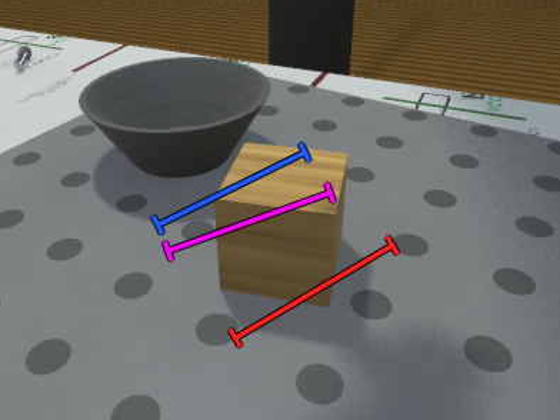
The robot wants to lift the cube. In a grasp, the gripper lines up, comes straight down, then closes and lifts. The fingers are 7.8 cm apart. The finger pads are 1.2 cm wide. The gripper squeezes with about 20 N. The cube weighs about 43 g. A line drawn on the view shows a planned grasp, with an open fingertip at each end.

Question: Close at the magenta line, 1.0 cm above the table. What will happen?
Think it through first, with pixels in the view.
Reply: Open fingertips: (167, 251) and (330, 192)
Way in: clear.
The fingers overlap it by 3.1 cm from their tips.
They meet a corner or a slope.
That's too steep for friction to hold.
Answer: It slips out as the fingers close.
